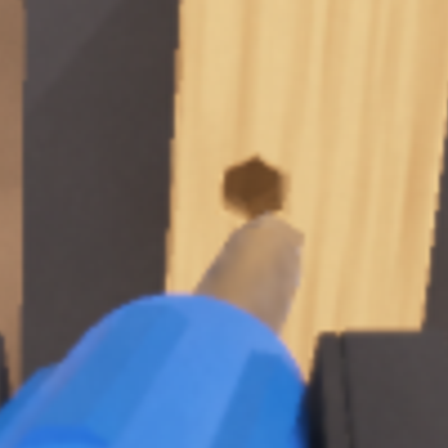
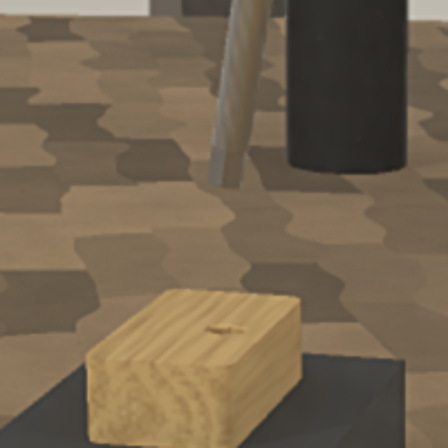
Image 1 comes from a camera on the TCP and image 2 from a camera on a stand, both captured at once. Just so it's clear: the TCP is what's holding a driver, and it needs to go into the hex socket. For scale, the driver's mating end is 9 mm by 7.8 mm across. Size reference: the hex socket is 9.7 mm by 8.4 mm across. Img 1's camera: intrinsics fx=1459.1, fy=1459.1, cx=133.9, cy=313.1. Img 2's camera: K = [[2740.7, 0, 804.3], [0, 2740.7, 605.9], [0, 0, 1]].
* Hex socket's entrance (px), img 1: (253, 193)
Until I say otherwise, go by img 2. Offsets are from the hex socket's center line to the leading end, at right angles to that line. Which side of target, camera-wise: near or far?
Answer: Near.
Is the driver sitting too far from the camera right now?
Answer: No
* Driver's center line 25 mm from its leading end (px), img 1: (241, 303)
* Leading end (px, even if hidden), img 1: (268, 250)
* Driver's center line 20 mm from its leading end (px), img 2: (236, 105)
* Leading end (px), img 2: (224, 184)
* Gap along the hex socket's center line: 36.7 mm
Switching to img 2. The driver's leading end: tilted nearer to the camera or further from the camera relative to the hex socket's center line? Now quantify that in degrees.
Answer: 10° further
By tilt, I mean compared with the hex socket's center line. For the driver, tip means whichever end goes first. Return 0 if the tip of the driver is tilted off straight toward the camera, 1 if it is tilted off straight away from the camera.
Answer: 1
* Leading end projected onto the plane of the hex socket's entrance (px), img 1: (244, 159)
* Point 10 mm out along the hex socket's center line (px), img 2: (225, 289)
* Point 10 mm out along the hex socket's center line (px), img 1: (259, 216)
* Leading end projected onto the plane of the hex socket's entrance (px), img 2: (226, 334)
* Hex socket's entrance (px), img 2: (225, 329)
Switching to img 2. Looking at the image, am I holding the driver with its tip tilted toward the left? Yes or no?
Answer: Yes
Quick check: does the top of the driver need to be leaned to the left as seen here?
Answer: Yes.
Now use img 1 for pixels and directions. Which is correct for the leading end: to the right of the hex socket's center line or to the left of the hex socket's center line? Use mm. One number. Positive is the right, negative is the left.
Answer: 0.0
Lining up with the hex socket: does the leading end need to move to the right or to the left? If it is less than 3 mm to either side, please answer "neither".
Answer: neither
